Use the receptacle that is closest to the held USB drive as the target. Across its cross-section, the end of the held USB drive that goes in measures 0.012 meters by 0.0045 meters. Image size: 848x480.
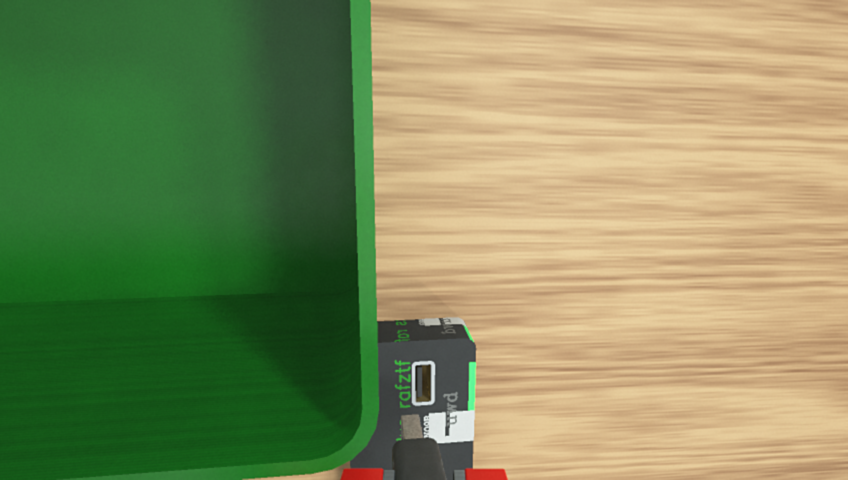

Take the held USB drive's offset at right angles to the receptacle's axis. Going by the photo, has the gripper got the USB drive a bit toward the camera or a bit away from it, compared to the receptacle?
A bit away from the camera, 1.1 mm.

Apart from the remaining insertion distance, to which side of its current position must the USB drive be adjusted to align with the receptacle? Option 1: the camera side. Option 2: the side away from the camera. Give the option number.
1

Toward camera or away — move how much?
1.1 mm toward the camera.

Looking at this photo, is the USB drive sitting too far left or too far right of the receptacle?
It's sitting too far left.

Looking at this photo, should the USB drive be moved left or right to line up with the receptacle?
It should be moved right.

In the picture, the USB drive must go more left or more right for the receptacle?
More right
